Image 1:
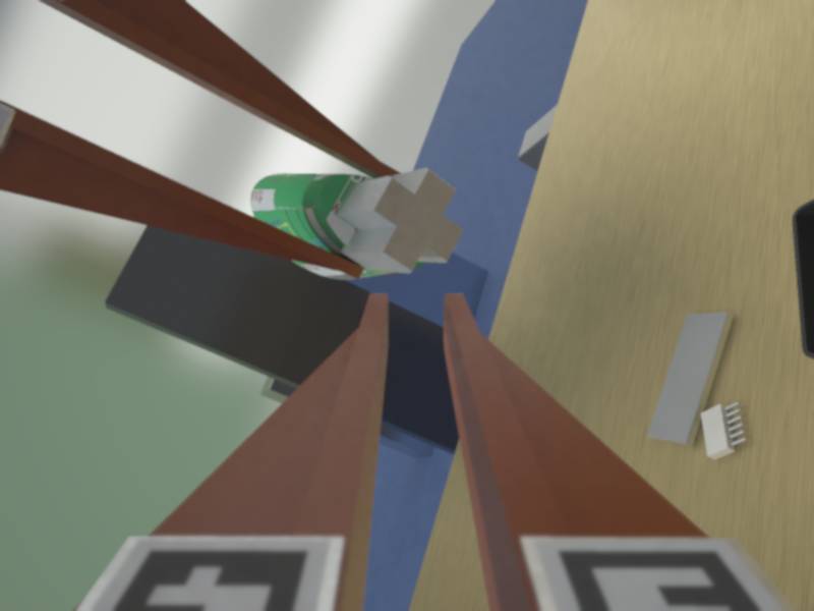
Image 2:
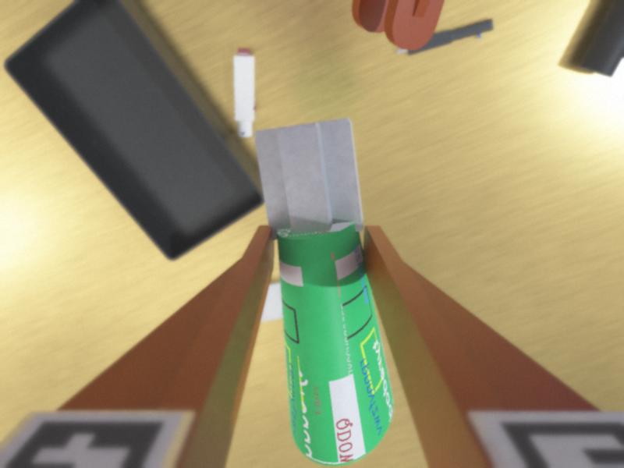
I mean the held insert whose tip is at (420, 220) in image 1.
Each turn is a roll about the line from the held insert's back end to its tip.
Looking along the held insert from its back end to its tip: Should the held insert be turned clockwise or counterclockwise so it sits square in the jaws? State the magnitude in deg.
clockwise, 7 degrees
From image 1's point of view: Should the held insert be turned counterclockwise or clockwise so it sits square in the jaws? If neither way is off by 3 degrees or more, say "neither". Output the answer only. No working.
counterclockwise
